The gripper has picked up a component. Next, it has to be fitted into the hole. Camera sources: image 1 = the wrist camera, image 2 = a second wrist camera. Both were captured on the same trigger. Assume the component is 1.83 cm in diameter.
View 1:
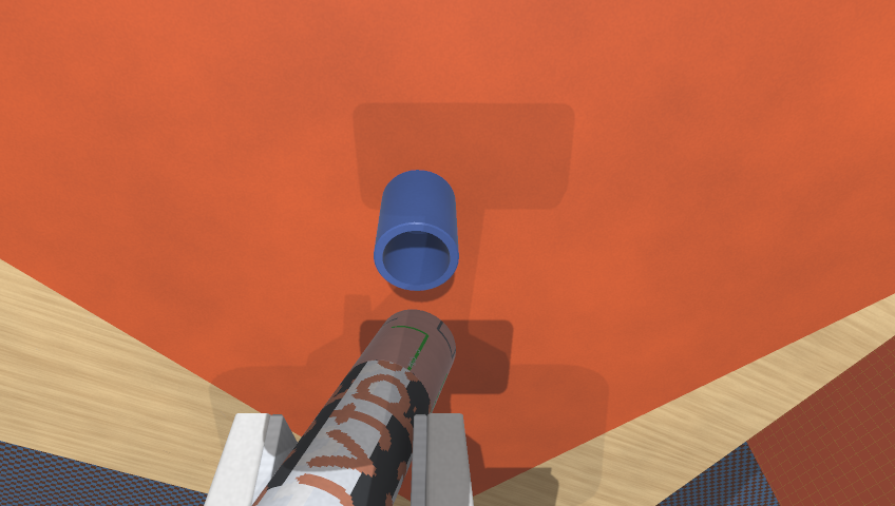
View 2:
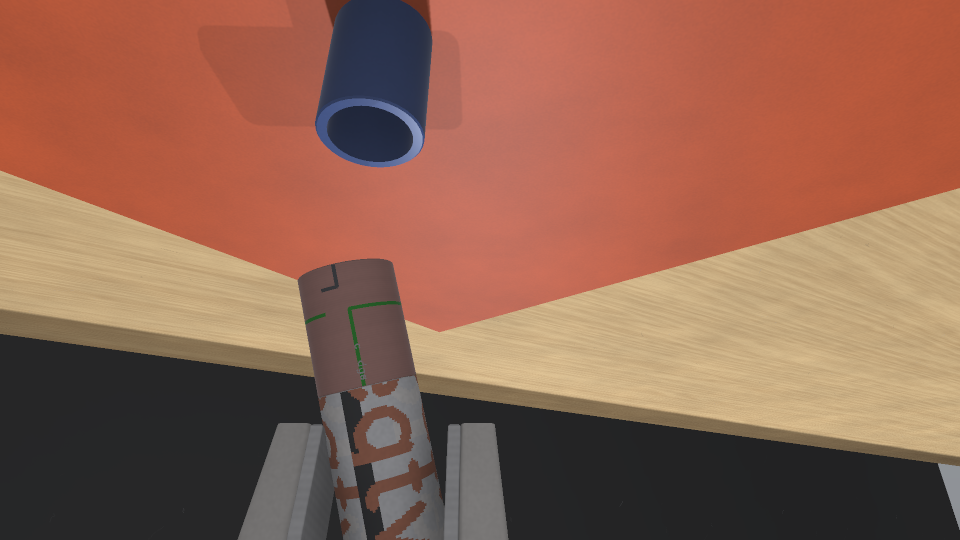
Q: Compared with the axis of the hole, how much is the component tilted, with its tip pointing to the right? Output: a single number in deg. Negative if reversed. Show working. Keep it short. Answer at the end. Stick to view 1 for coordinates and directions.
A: Tip at (417, 344)
30 mm back along its center line: (371, 425)
If it were straight, that would be at (414, 459)
The difference has a component of 42.8 px to the left
At about 5.43 px/mm, that's 42.8 / 5.43 = 7.9 mm
Its rear end leans asin(7.9 / 30) = 15° that way, so its tip points to the right
=> 15
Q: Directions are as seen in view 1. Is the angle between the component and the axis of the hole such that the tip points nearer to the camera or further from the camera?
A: further
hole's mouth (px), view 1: (416, 258)
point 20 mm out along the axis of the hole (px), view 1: (414, 306)
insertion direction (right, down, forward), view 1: [-0.02, -0.59, 0.81]
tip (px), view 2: (346, 271)
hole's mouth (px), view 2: (370, 135)
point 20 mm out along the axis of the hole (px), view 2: (359, 213)
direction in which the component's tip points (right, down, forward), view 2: [-0.23, -0.96, 0.17]
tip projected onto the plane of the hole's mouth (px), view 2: (365, 135)
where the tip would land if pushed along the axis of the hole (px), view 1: (420, 258)
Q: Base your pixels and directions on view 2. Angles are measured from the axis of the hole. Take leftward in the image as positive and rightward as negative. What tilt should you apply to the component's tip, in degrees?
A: -18°
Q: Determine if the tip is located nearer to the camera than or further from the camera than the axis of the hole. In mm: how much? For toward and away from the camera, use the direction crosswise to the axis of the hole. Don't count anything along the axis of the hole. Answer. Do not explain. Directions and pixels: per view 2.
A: further, 0.3 mm
